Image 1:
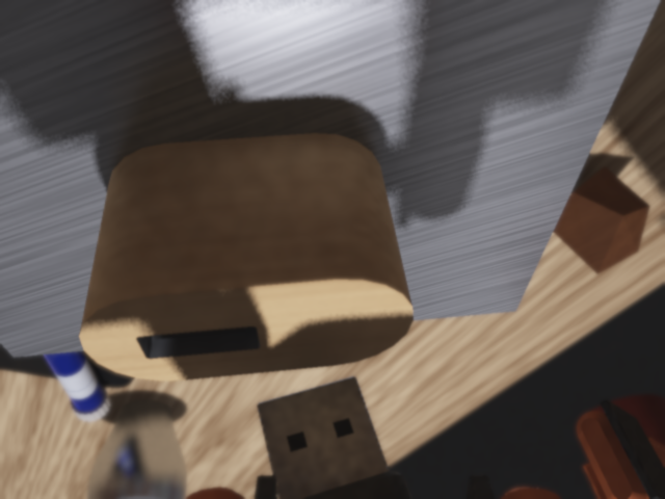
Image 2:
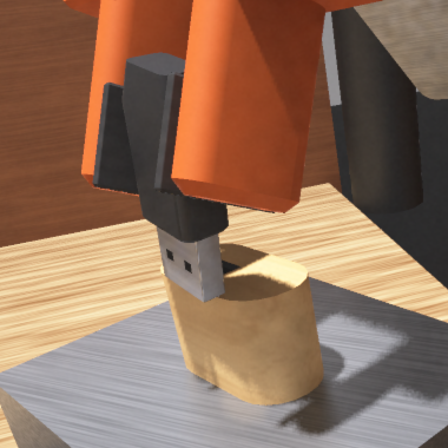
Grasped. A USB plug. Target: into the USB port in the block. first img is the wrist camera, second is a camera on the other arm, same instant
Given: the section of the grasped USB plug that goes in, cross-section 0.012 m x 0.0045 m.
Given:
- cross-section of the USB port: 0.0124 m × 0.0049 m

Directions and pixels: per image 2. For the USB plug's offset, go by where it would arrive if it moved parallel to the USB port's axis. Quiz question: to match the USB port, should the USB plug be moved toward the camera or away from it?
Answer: Away from it
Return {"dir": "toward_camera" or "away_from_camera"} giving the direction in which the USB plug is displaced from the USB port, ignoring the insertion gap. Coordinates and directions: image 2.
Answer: {"dir": "toward_camera"}
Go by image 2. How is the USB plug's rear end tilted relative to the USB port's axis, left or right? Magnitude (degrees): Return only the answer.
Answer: 5° right
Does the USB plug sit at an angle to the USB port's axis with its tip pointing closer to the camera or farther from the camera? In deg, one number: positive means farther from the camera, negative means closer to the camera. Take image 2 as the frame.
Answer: 10
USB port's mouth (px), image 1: [200, 343]
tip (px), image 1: [307, 396]
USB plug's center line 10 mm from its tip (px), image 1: [331, 479]
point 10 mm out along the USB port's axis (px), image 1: [196, 435]
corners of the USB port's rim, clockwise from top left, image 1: [134, 336], [256, 325], [260, 348], [146, 359]
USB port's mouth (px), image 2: [212, 264]
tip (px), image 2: [194, 284]
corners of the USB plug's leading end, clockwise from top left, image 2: [163, 276], [185, 267], [226, 293], [203, 303]
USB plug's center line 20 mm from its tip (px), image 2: [179, 176]
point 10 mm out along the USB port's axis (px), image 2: [201, 215]
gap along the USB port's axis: 0.002 m
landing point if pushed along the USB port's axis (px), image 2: [197, 297]
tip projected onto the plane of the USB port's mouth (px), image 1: [305, 377]
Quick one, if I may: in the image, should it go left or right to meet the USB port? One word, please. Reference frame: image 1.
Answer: left
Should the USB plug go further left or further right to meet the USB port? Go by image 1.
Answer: left
